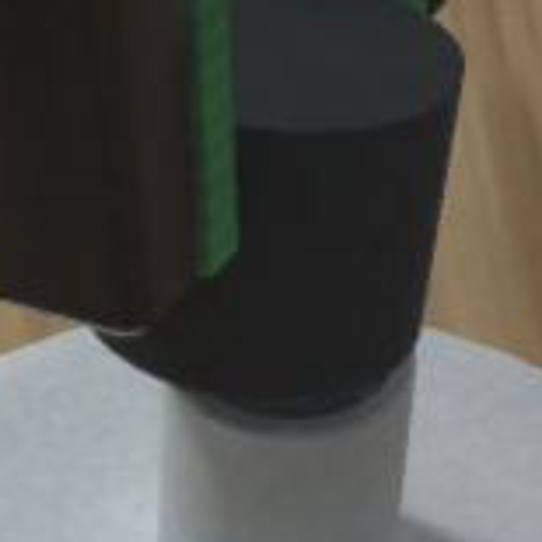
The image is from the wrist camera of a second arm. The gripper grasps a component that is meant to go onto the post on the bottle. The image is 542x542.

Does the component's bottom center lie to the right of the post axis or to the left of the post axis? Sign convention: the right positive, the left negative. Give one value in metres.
-0.0018
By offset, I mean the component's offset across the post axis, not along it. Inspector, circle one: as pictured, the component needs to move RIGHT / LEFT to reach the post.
Right
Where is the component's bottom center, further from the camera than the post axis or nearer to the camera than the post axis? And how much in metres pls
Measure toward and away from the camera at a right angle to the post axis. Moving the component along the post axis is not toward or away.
nearer, 0.0017 m
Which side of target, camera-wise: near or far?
Near.
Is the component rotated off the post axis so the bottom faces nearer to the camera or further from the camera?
nearer
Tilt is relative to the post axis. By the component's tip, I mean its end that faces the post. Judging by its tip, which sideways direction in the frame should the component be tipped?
Right
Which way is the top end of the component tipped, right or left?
It's tipped right.
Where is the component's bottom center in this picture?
[249, 312]
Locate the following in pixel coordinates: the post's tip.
[288, 351]
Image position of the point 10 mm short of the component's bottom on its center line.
[274, 104]
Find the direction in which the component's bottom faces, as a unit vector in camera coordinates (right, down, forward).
[-0.02, 0.81, 0.58]
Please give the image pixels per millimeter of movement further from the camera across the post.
14.2
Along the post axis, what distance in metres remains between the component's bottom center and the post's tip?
0.0035 m
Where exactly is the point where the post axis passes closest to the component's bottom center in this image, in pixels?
[292, 290]
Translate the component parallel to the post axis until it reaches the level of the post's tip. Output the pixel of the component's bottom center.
[246, 373]
